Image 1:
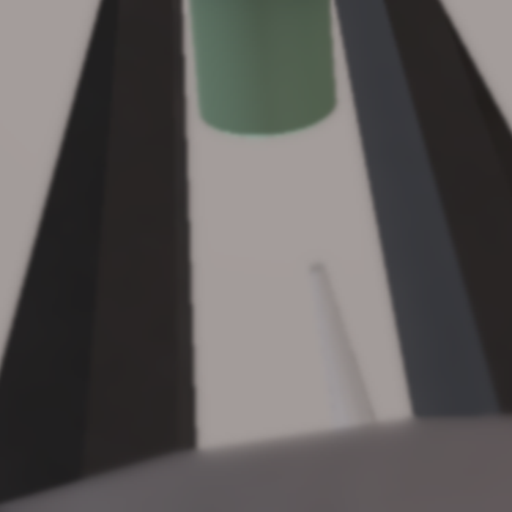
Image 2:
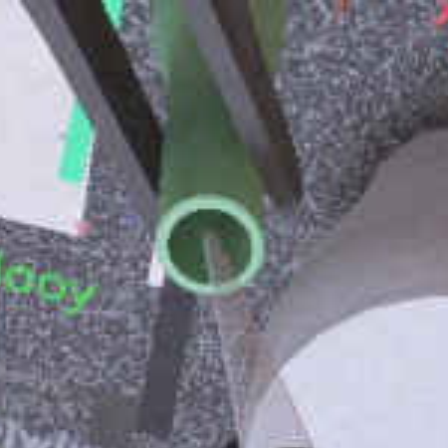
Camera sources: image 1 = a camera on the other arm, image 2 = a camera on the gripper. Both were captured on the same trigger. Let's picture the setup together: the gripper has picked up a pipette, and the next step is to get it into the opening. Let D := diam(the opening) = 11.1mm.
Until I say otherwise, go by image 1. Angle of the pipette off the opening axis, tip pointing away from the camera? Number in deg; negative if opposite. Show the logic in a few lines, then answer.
Tip at (317,267)
10 mm back along its center line: (335,344)
If it were straight, that would be at (323,355)
The difference has a component of 7.6 px farther from the camera
At about 5.37 px/mm, that's 7.6 / 5.37 = 1.4 mm
Its tail end leans asin(1.4 / 10) = 8° that way, so its tip points closer to the camera
=> -8

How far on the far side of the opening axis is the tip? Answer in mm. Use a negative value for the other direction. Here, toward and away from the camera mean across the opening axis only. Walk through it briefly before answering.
Image 1: tip at (317,267), opening at (268,109)
Image 2: tip at (209,236), opening at (210,247)
Let g be the gap along the axis, d the offset away from image 1's camera, and s the offset to the right in image 1
s ≈ 3.7 mm
In image 1 it looks 16.0 mm out along the axis: 0.91 g - 0.41 d = 16.0
In image 2 it looks -1.3 mm out along the axis: 0.47 g + 0.8 d - 0.39 s = -1.3
Solving: g = 14.0 mm, d = -8.0 mm
=> -8.0

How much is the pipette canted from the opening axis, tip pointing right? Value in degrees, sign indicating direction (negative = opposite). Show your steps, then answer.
Tip at (317,267)
10 mm back along its center line: (335,344)
If it were straight, that would be at (323,355)
The difference has a component of 13.5 px right
At about 9.77 px/mm, that's 13.5 / 9.77 = 1.4 mm
Its tail end leans asin(1.4 / 10) = 8° that way, so its tip points left
=> -8
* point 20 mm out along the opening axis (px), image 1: (281,283)
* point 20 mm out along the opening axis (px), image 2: (207,325)
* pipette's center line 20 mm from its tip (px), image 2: (238,329)
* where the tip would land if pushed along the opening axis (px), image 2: (211,184)
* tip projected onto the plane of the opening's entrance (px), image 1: (307,139)
